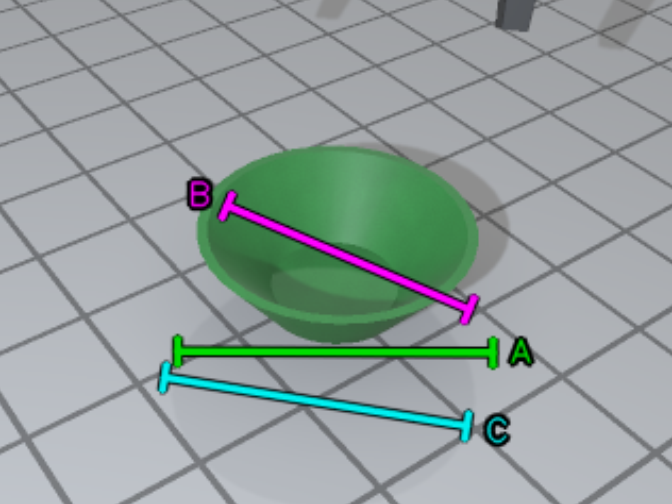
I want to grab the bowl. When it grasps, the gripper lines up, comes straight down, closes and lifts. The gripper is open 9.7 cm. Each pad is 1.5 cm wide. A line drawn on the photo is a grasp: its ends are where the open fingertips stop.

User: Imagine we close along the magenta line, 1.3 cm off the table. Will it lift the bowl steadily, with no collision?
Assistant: Yes.
